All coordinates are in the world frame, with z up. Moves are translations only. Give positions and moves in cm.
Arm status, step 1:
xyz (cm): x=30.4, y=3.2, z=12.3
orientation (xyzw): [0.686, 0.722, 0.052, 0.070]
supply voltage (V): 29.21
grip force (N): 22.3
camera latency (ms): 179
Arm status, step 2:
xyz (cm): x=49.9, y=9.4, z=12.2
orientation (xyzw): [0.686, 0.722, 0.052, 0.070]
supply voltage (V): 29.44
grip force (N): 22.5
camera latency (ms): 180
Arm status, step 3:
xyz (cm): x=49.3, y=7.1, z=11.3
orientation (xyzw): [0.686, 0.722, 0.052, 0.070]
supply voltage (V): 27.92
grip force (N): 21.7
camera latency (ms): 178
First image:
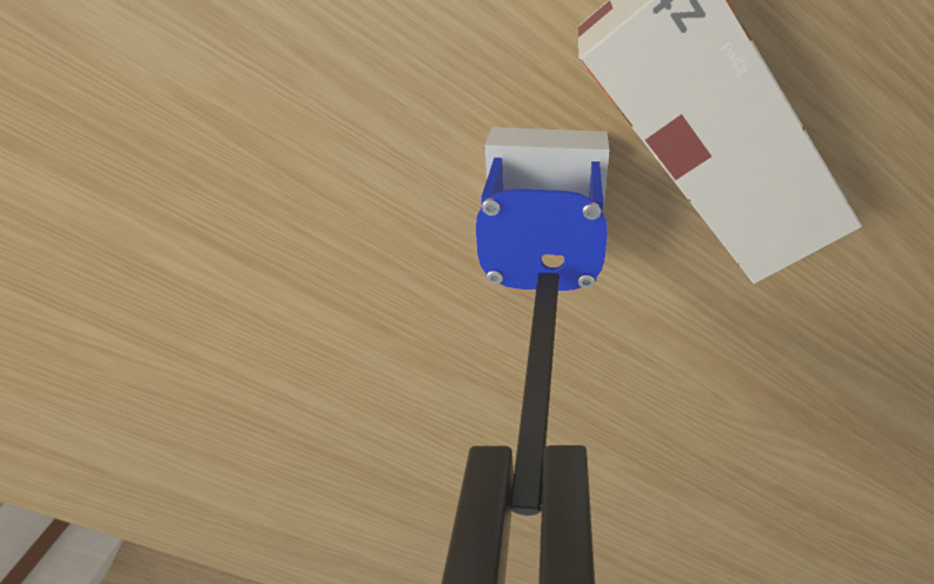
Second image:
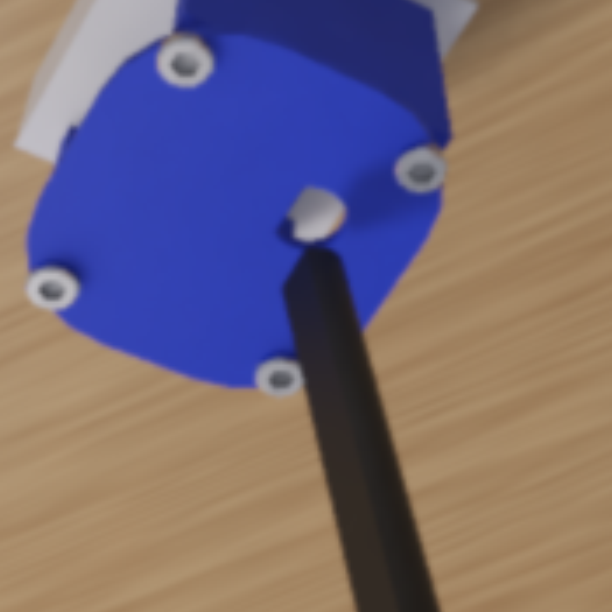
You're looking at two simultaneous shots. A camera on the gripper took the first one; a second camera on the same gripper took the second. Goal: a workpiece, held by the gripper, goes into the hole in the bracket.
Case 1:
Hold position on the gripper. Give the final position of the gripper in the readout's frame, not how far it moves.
x=49.3, y=7.1, z=11.3

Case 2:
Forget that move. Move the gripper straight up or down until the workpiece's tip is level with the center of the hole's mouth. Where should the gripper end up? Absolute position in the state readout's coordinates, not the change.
x=49.3, y=7.1, z=10.6
